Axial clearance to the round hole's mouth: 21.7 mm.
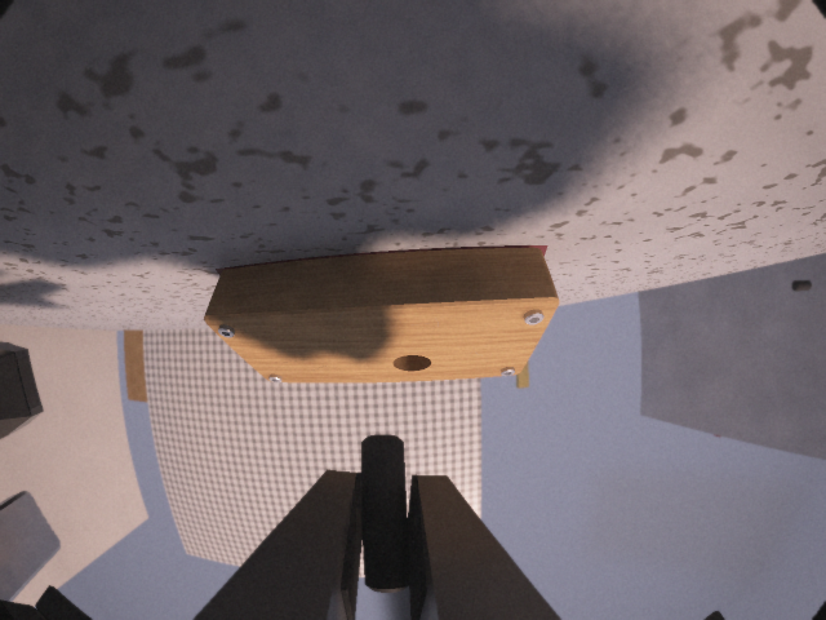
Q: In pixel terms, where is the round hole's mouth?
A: (412, 363)
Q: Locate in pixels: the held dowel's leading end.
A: (382, 437)
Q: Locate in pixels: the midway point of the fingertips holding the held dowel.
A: (386, 502)
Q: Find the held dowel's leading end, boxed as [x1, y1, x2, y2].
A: [366, 434, 398, 440]
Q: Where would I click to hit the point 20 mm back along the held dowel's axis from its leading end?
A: (385, 527)
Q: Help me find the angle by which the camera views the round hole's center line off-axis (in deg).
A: 65
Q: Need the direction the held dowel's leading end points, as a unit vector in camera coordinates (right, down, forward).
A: [-0.05, -0.83, 0.56]
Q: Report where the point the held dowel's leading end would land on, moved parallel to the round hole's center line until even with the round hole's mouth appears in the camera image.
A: (384, 350)
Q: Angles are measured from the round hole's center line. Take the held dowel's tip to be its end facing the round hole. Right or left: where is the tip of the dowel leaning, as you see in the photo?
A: left
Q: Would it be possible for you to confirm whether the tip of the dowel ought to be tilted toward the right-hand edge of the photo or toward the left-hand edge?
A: It ought to be tilted toward the right-hand edge.
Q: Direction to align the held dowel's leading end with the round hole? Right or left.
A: right
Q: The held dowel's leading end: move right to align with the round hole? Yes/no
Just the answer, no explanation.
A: yes
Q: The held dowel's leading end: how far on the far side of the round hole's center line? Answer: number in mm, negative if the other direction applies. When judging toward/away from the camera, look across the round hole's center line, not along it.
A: -7.8
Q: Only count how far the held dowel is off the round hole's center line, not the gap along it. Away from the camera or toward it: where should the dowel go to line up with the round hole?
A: Away from it
